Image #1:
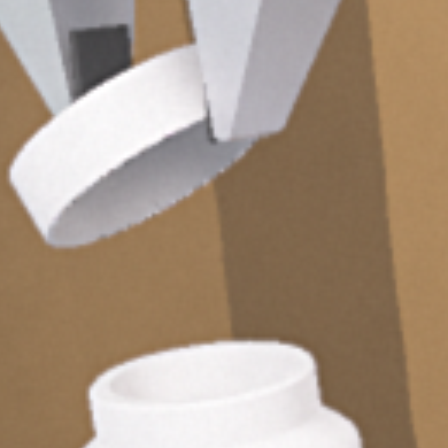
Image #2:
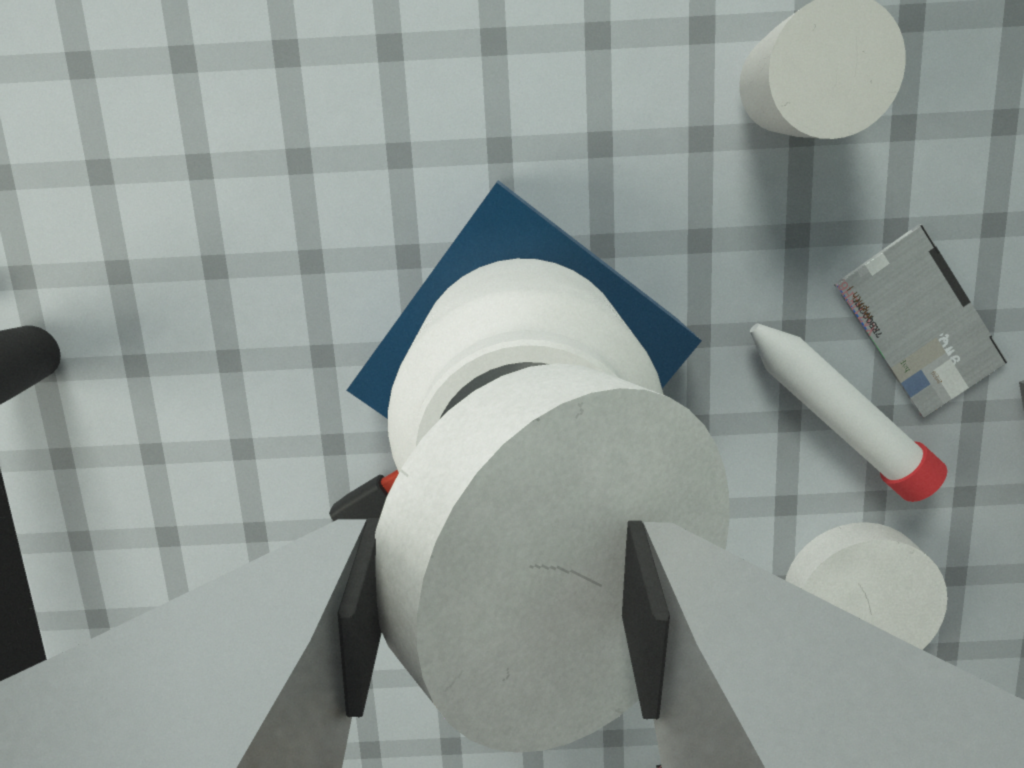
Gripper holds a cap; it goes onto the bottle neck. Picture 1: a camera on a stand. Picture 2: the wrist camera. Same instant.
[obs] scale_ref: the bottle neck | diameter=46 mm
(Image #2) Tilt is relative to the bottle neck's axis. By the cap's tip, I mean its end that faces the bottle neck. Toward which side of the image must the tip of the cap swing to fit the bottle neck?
Right

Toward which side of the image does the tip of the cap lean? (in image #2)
Left

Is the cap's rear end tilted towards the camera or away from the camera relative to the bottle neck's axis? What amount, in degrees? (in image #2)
4 degrees away

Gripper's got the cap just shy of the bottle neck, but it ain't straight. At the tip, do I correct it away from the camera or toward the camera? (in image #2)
Away

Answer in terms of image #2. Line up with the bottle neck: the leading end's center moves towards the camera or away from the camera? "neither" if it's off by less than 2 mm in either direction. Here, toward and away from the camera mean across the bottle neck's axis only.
away

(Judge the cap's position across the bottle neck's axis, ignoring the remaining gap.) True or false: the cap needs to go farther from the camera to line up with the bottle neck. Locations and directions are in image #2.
True
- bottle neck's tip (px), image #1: [201, 372]
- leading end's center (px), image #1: [160, 177]
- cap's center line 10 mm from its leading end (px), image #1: [133, 132]
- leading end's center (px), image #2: [533, 533]
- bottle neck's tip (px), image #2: [529, 456]
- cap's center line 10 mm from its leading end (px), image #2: [575, 563]
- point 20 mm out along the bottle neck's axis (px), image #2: [531, 497]
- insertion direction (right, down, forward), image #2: [0.00, -0.27, 0.96]
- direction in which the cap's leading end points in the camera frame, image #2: [-0.54, -0.25, 0.80]
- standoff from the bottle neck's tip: 40.0 mm
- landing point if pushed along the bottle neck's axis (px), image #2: [527, 440]
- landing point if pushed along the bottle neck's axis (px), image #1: [192, 377]
